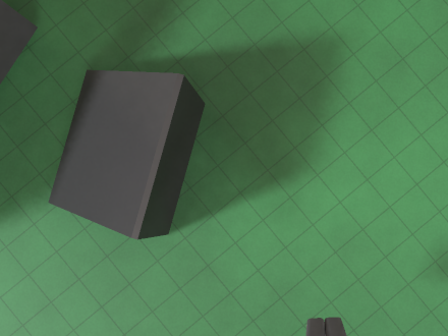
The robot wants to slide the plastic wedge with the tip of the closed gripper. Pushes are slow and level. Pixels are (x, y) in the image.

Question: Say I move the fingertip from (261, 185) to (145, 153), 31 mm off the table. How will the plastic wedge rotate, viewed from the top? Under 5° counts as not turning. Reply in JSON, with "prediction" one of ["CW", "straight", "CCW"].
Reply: {"prediction": "straight"}

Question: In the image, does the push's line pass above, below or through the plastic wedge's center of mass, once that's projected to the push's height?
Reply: Through it

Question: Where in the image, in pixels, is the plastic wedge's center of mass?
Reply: (134, 153)

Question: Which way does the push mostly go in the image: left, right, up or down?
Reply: left
